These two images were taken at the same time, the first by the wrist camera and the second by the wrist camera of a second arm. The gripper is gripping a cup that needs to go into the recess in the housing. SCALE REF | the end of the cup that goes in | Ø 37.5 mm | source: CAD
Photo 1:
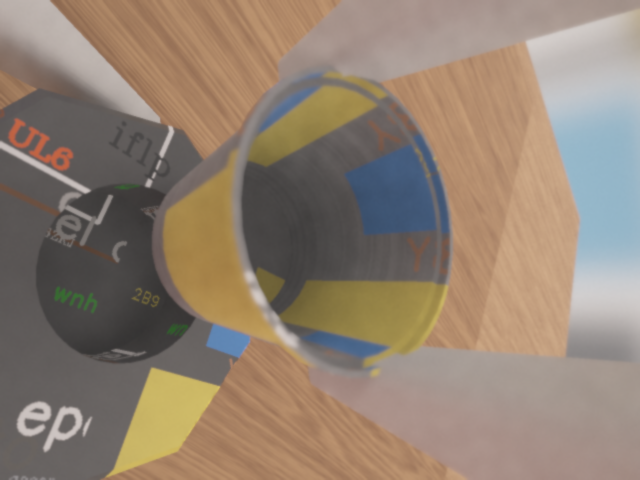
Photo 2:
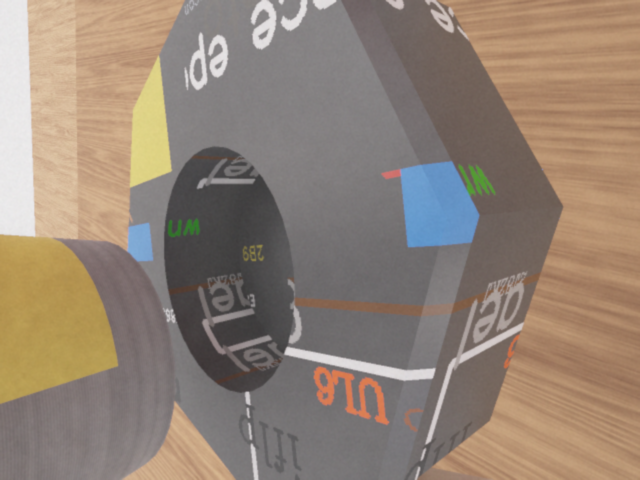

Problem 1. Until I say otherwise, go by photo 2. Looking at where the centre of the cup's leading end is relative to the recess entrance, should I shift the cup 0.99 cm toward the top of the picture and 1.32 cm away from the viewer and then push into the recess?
No. That move goes the wrong way. Tilt the cup's rear end 11 degrees away from the viewer, pivoting on its leading end. Move the cup 0.99 cm toward the top of the picture and 1.32 cm toward the viewer. Then push it straight in.
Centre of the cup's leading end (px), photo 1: x=230, y=244
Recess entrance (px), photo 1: x=135, y=272
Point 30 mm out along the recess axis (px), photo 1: x=218, y=270
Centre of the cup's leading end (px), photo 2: x=106, y=353
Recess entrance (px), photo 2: x=216, y=270
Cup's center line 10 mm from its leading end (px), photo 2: x=40, y=370
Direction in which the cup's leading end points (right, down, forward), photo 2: [0.59, -0.05, 0.80]
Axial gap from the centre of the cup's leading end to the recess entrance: 1.53 cm
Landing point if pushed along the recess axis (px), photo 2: x=191, y=331
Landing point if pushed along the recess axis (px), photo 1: x=191, y=247
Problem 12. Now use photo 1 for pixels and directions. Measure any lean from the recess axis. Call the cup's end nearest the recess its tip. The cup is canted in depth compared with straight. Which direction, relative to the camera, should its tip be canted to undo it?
Toward the camera
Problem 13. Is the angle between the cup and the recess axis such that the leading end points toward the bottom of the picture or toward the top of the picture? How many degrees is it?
3 degrees down
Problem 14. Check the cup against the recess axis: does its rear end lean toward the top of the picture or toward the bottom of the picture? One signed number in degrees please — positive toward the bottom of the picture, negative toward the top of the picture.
-3
